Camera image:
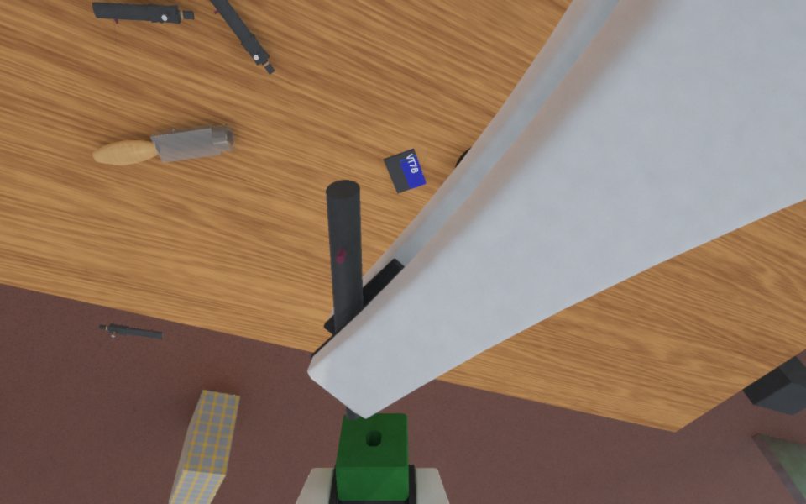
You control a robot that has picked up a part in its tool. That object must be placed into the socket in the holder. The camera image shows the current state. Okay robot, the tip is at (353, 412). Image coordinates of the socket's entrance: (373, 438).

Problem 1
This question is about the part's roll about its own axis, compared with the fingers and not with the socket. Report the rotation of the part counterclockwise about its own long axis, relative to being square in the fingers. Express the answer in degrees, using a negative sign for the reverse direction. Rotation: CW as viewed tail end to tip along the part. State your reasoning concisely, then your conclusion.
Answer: Across its tip, its midline runs from (346, 412) to (359, 413)
Square in the fingers, that would run from (347, 412) to (359, 413)
So it's rolled about 2° counterclockwise
=> +2
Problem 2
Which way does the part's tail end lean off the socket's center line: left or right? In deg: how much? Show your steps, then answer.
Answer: Tip at (353, 412)
50 mm back along its center line: (343, 205)
If it were straight, that would be at (342, 191)
The difference has a component of 1.3 px right
At about 5.82 px/mm, that's 1.3 / 5.82 = 0.2 mm
Its tail end leans asin(0.2 / 50) = 0° that way
=> 0°
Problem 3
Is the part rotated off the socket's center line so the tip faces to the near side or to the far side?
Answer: Far side
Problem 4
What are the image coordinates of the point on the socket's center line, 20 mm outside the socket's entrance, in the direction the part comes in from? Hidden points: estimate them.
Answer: (371, 364)
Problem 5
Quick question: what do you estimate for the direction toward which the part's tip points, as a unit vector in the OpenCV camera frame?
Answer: [-0.02, 0.86, 0.51]
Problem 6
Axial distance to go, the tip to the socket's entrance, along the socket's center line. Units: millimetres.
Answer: 7.2 mm
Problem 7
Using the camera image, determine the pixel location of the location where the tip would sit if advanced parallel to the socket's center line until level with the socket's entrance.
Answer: (354, 438)
